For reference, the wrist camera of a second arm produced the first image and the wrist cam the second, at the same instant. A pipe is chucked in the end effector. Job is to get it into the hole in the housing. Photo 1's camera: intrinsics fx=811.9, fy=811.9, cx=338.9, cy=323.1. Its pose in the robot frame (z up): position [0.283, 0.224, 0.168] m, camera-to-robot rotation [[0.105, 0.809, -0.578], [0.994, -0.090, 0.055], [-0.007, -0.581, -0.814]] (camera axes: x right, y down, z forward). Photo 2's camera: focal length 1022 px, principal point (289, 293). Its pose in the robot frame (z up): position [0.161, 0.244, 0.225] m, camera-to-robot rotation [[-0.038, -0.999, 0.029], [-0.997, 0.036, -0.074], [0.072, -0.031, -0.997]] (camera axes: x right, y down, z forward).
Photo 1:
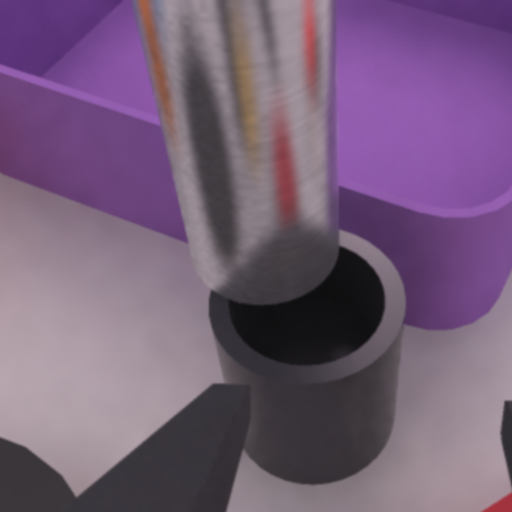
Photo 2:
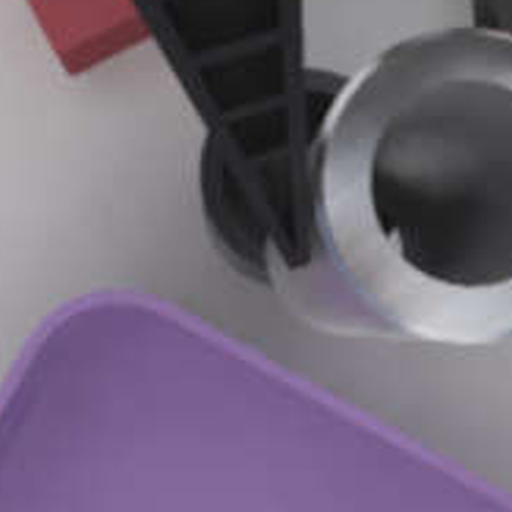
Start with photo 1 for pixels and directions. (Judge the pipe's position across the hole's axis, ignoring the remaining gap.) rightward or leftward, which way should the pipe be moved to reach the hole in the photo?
rightward
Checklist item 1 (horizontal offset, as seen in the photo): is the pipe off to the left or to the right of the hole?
Left
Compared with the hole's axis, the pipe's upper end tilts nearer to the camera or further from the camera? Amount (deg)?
0.0°
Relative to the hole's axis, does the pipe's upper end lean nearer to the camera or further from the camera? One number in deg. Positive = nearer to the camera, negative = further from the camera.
0.0
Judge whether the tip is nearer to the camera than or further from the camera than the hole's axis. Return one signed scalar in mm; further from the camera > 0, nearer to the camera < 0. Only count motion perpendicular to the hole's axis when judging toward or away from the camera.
14.4
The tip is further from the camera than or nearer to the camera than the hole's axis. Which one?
Further
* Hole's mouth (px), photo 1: (307, 299)
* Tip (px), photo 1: (265, 246)
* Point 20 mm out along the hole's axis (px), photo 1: (302, 229)
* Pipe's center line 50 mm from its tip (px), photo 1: (239, 29)
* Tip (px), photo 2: (348, 251)
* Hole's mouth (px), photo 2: (305, 173)
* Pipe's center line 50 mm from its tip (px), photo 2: (398, 224)
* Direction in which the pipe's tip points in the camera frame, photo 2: [-0.07, 0.03, 1.00]
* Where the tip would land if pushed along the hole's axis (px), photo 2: (348, 251)
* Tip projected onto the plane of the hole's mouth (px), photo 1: (265, 246)
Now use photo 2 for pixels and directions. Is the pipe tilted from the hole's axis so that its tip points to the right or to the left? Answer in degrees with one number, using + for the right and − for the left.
0.0
